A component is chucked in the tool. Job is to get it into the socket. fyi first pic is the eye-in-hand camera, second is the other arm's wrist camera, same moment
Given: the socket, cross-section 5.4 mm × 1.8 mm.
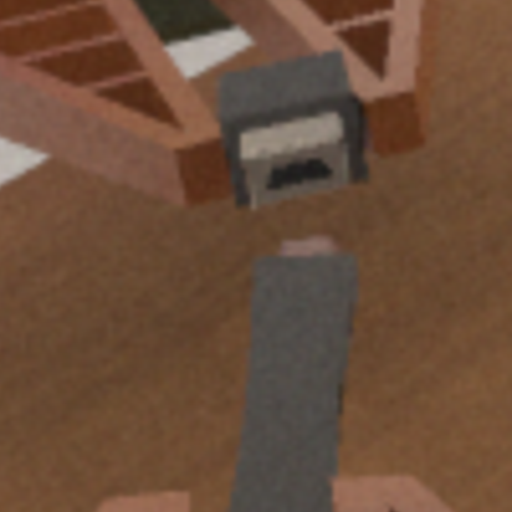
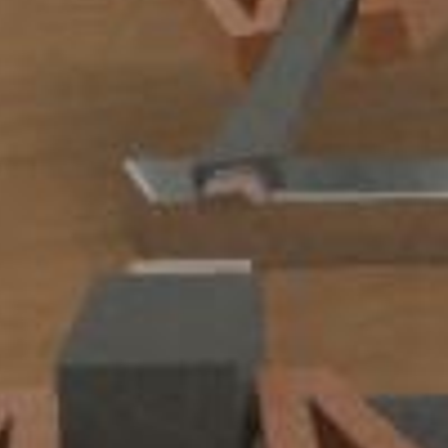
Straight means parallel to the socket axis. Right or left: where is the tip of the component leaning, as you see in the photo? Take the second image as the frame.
left

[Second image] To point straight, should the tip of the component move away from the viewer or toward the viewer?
toward

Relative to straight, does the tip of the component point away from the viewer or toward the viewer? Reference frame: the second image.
away

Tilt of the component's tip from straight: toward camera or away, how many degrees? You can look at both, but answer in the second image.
Away, 2°
